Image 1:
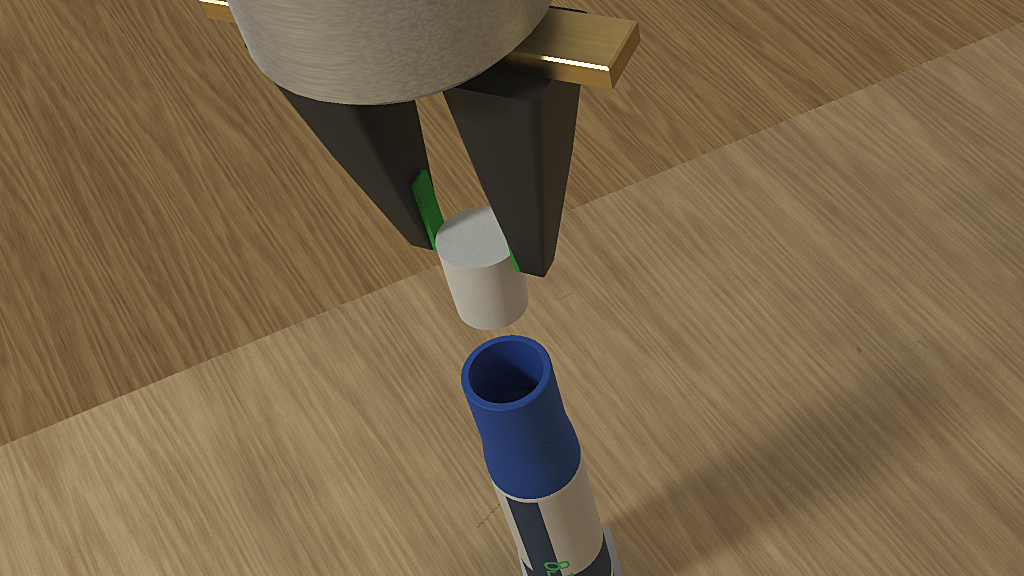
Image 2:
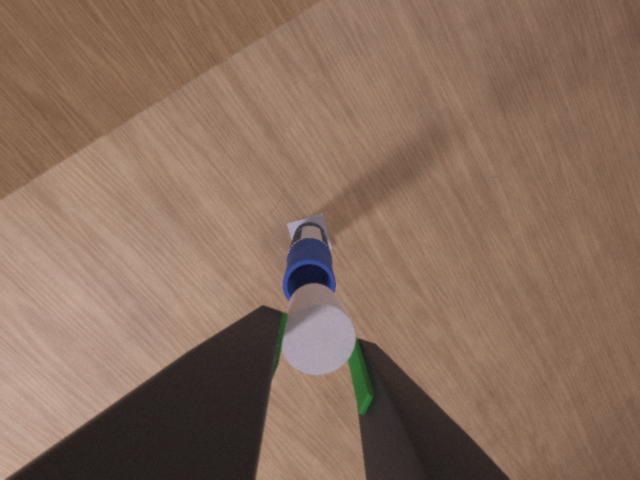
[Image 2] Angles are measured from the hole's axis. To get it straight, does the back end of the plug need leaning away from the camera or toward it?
Away from the camera
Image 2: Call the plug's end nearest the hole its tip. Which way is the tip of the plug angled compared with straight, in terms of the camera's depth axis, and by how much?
Away from the camera, 3°
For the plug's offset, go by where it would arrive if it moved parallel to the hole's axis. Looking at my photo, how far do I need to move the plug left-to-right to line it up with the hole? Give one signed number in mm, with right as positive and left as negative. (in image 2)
-1.9 mm
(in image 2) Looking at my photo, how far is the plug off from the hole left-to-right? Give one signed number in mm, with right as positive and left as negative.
+1.9 mm
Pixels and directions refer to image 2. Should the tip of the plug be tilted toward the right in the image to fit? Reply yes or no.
yes
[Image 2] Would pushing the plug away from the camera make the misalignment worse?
No
